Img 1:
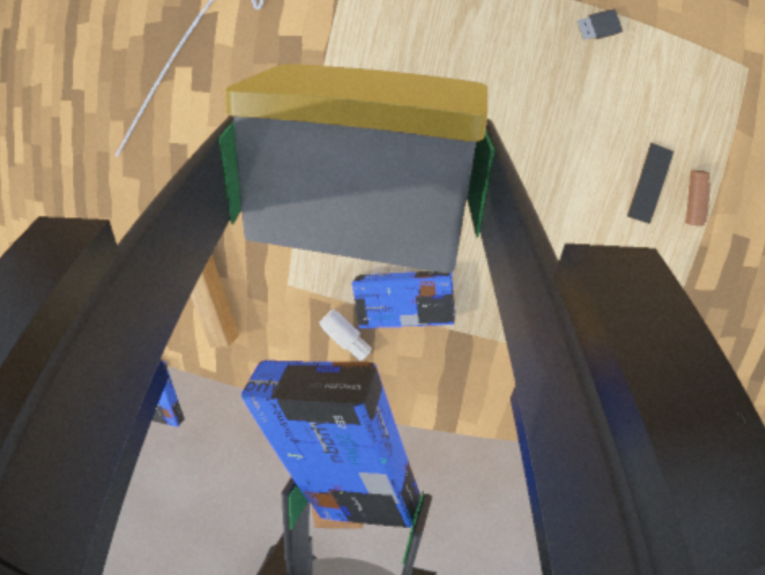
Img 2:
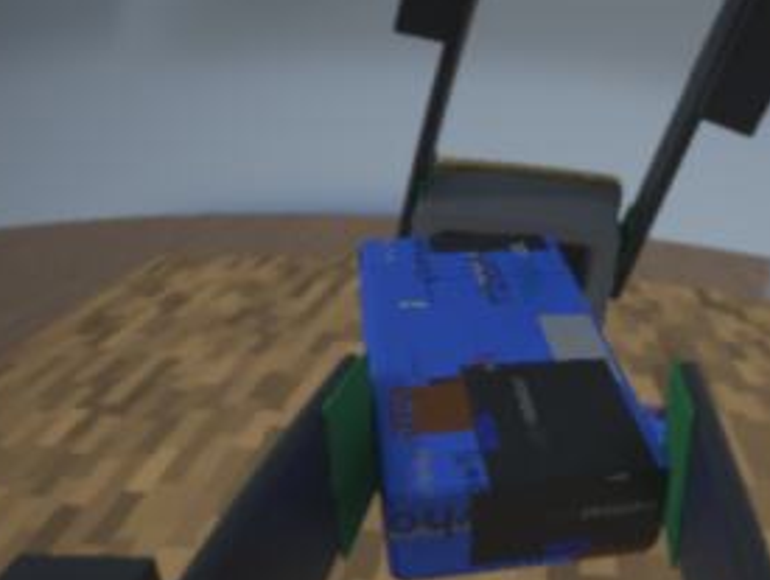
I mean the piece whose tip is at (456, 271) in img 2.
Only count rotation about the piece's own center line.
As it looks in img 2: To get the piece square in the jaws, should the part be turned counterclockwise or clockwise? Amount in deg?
5° counterclockwise
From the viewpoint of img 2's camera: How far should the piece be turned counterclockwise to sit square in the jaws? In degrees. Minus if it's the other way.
5
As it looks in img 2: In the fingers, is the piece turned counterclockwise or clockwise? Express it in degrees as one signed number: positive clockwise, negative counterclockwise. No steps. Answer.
5
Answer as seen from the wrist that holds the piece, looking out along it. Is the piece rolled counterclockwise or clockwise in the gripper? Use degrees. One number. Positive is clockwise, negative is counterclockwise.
5
